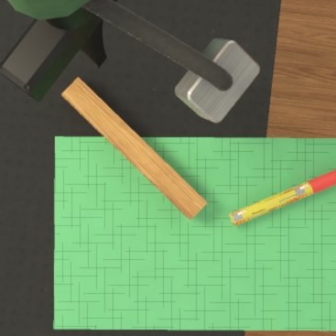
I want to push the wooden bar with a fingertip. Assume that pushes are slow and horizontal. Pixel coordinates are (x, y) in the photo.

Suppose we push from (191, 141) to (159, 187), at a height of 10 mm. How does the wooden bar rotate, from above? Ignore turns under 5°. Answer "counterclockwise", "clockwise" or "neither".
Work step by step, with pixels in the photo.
In the photo, it goes mostly down.
The center of mass is at (133, 148).
The push's line passes right of the center of mass.
Pushing down, right of the center of mass, turns it clockwise.
Answer: clockwise
